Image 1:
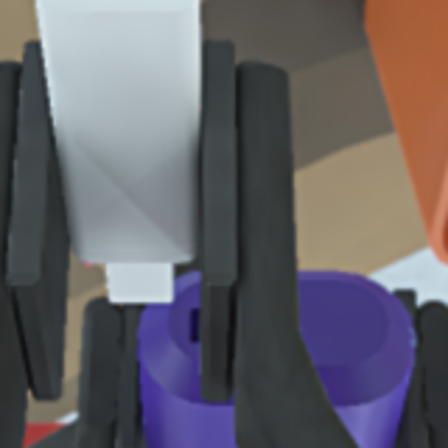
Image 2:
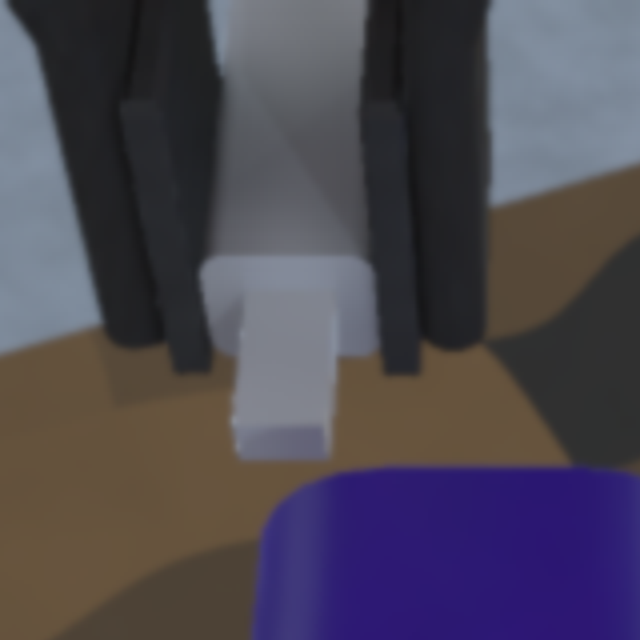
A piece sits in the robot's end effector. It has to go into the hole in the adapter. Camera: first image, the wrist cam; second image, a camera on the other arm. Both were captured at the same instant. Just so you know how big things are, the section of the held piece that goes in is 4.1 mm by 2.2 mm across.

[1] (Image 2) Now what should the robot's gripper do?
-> Shift the piece 5.4 mm right and 1.0 mm closer to the camera. Then slide it straight in.
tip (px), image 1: (141, 288)
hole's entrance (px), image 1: (223, 325)
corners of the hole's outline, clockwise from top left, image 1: (189, 307), (257, 308), (258, 344), (189, 343)
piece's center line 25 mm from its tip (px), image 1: (124, 50)
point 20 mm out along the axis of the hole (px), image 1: (228, 154)
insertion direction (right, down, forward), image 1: [0.01, 0.57, 0.82]
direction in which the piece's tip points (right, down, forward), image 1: [0.02, 0.56, 0.83]
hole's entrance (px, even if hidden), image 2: (401, 515)
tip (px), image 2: (281, 443)
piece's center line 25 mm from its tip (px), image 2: (311, 68)
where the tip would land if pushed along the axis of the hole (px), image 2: (274, 519)
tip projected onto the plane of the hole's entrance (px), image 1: (143, 321)

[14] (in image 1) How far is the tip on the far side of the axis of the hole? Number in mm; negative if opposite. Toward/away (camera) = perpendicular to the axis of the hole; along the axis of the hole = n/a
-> 0.4
